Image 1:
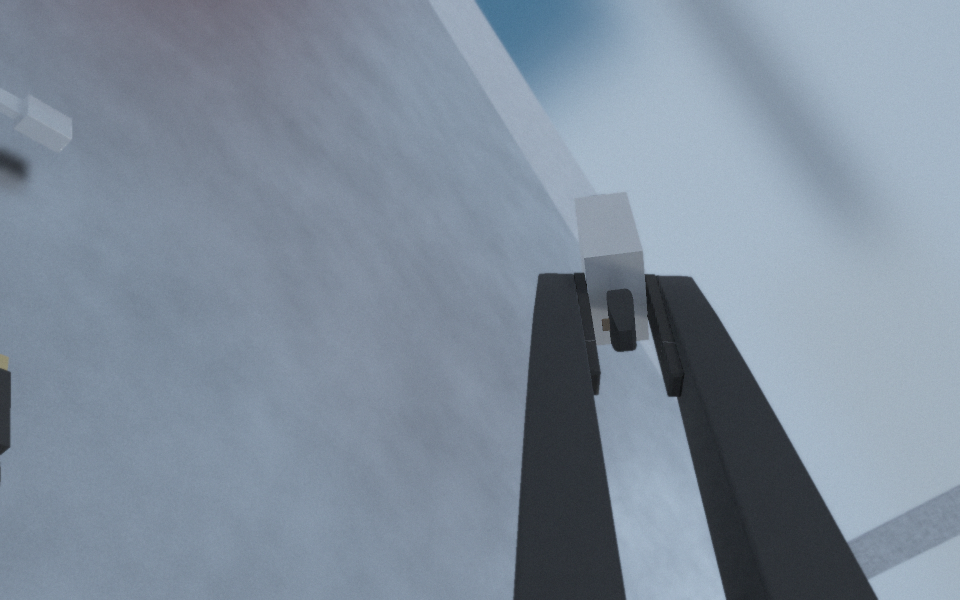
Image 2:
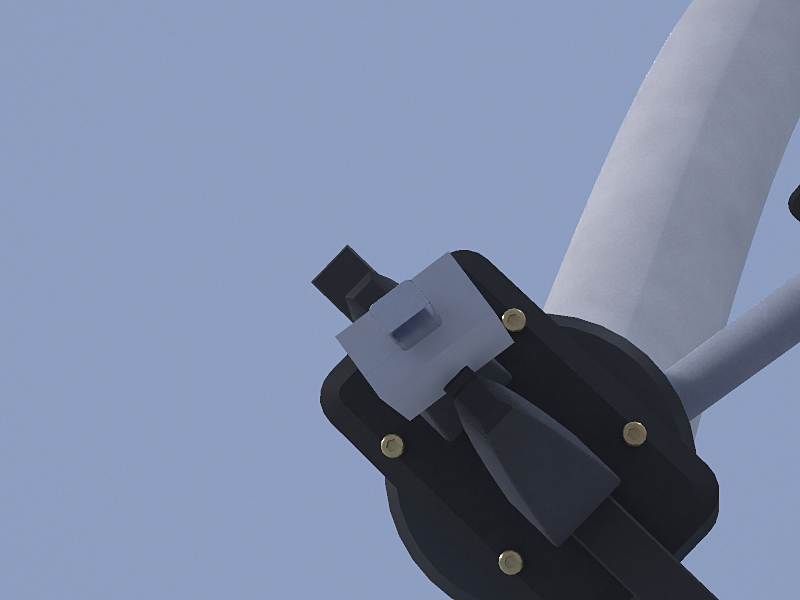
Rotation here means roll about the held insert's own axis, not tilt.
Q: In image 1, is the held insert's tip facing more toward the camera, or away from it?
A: away

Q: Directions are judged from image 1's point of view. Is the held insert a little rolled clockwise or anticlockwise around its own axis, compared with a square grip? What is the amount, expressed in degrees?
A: anticlockwise, 9°
